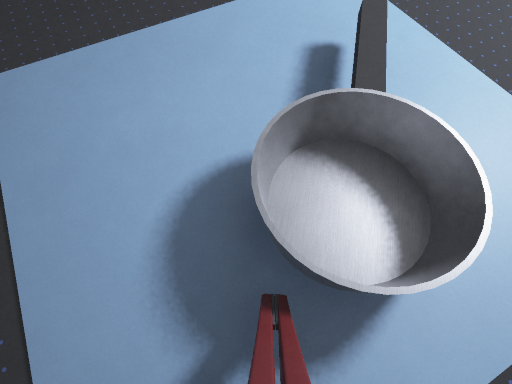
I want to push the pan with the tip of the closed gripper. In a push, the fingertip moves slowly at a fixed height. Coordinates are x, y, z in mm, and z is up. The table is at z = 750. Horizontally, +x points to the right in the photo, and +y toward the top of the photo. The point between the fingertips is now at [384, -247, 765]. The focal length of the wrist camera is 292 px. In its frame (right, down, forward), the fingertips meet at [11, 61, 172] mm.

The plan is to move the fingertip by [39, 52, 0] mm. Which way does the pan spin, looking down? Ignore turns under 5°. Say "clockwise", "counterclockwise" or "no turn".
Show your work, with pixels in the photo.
The push goes from [274, 296] to [329, 215].
In the photo, it goes mostly up.
The center of mass is at [354, 182].
The push's line passes through the center of mass.
Pushing up, through the center of mass, slides it with almost no turn.
Answer: no turn

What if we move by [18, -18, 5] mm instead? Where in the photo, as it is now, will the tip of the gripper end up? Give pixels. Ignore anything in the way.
[308, 329]
